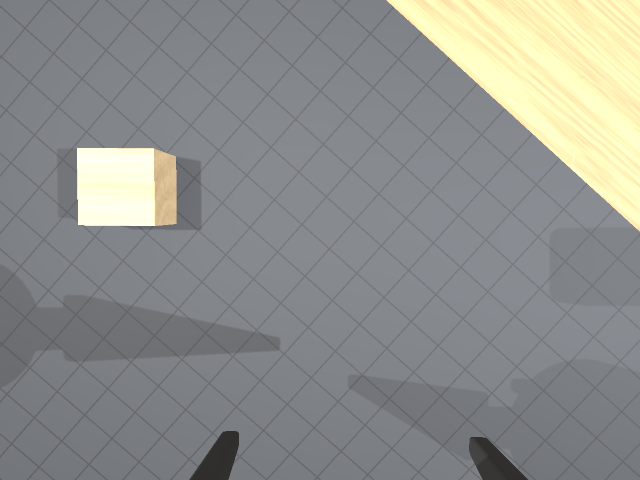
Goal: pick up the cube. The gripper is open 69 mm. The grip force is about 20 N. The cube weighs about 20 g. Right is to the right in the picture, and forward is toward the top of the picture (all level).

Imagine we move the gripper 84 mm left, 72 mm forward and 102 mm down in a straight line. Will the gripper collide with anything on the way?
Yes
